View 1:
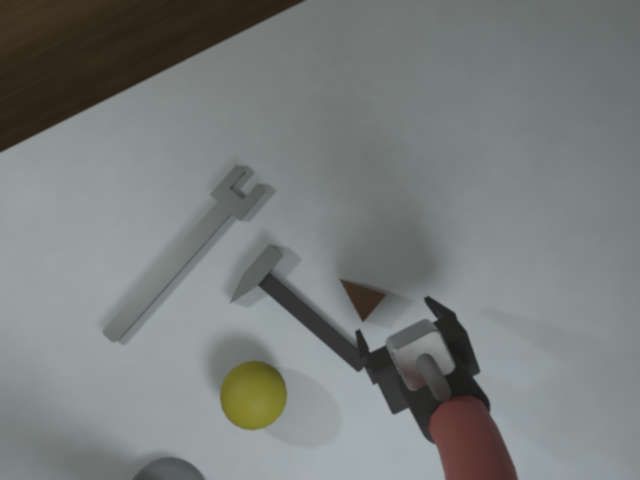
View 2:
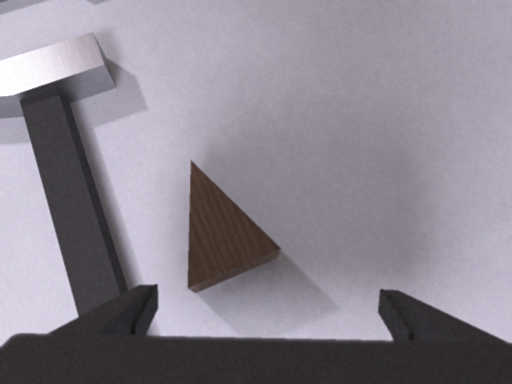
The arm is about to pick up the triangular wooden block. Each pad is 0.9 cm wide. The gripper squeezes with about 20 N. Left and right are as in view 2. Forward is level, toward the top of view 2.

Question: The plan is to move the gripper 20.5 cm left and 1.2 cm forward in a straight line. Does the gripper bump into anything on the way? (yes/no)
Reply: yes
